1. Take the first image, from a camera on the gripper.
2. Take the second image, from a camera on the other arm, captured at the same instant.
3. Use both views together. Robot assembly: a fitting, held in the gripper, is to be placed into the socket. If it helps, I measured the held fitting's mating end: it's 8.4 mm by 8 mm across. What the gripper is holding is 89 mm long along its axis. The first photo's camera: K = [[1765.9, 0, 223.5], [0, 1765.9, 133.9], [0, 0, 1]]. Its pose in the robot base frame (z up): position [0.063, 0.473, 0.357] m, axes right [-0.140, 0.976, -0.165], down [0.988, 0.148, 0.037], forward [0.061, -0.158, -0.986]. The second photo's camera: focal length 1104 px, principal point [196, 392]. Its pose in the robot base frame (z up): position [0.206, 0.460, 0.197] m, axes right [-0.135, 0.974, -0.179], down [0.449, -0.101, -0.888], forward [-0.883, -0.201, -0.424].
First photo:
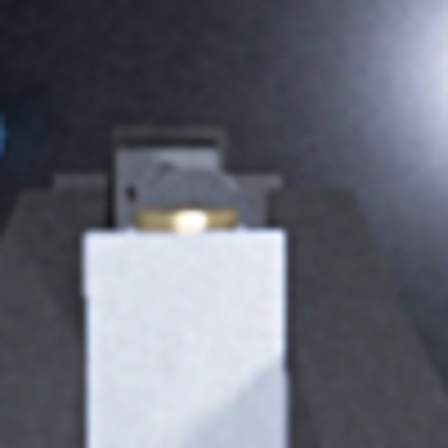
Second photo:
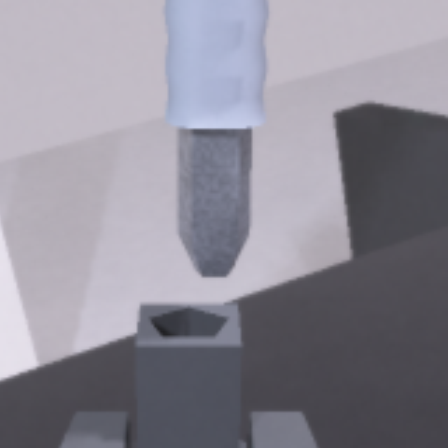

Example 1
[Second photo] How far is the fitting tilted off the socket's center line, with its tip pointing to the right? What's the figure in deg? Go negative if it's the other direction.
0
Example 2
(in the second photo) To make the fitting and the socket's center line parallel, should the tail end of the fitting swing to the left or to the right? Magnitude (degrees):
0 degrees
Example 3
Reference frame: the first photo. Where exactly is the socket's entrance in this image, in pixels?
[166, 202]
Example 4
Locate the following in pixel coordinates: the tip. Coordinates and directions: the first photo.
[191, 208]
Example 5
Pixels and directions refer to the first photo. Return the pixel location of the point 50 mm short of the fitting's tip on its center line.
[189, 268]
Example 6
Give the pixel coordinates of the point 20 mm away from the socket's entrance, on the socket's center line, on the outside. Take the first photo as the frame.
[163, 221]
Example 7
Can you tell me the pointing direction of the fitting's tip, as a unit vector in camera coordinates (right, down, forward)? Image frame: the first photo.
[-0.02, -0.07, 1.00]
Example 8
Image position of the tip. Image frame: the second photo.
[213, 271]
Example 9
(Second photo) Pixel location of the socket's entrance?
[188, 323]
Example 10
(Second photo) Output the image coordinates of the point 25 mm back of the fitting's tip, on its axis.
[215, 53]
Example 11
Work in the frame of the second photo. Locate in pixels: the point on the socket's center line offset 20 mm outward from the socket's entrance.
[188, 159]
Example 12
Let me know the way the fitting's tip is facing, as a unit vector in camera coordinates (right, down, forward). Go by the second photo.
[0.00, 0.89, 0.46]
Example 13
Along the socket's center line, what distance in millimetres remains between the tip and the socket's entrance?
6.6 mm
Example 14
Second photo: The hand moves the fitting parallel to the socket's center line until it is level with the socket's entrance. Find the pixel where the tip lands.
[213, 323]
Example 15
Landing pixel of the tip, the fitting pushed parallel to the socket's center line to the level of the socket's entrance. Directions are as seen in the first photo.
[191, 202]
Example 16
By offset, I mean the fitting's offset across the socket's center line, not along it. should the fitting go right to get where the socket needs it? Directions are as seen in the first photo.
no
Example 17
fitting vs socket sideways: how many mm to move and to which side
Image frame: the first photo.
3.0 mm, left
